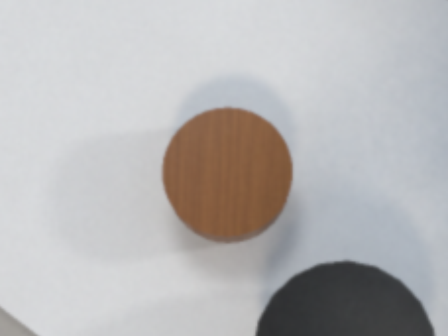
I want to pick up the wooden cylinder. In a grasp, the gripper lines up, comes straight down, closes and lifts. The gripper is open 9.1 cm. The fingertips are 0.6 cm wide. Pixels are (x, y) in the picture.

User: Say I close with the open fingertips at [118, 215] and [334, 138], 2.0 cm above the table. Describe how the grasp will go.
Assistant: It's held firmly, and lifts cleanly.
